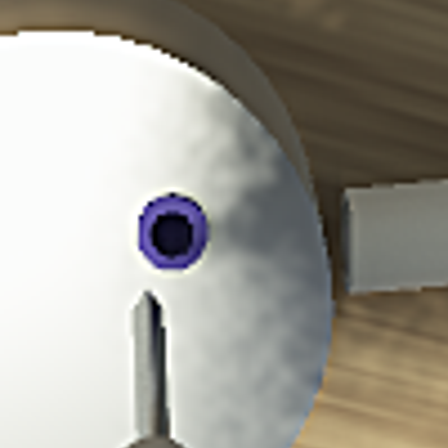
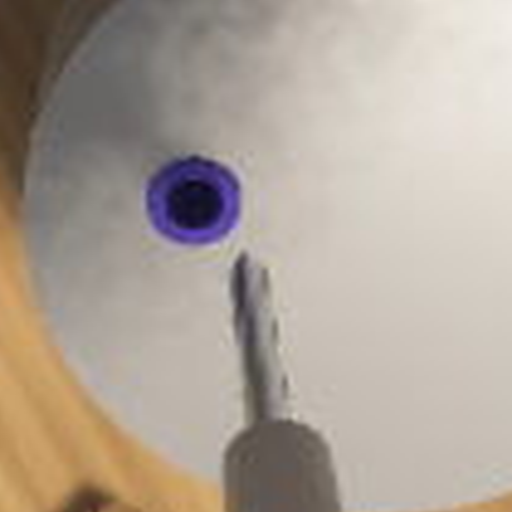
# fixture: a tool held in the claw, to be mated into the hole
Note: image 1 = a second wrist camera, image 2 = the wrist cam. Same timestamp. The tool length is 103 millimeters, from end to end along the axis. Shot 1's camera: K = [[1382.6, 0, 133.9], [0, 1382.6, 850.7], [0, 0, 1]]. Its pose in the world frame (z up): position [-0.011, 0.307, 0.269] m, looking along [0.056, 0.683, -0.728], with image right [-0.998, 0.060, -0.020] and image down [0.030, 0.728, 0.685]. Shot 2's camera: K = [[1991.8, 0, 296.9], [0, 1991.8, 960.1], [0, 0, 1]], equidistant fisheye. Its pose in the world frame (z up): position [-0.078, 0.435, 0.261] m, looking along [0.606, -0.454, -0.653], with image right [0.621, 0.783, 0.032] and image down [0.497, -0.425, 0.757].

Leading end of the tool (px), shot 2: [243, 253]

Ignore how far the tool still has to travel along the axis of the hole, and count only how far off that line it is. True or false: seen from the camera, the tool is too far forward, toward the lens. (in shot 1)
False

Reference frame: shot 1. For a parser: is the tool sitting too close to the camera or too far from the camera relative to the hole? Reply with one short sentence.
It is too far from the camera.

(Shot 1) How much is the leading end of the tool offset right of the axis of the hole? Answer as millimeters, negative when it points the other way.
-3
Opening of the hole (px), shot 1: [172, 235]
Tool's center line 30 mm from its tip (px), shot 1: [152, 417]
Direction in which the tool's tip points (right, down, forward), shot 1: [-0.01, -0.75, 0.66]
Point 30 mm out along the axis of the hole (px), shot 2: [191, 361]
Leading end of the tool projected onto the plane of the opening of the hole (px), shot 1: [148, 263]
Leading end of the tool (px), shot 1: [147, 291]
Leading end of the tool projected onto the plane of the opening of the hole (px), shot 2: [242, 208]
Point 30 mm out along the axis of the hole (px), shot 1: [172, 328]
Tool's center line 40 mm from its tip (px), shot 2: [275, 460]
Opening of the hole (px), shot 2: [194, 205]

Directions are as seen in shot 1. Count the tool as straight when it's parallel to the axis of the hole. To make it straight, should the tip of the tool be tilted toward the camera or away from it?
The tip should be tilted 5° away from the camera.

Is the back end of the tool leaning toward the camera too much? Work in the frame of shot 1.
No
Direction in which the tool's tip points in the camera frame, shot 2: [-0.09, -0.70, 0.71]

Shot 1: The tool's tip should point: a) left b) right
b

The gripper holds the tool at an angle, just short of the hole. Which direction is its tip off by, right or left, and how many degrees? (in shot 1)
Left, 2 degrees

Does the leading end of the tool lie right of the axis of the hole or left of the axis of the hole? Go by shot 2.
Right

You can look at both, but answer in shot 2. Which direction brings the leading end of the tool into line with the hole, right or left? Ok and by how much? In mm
Left, 5 mm
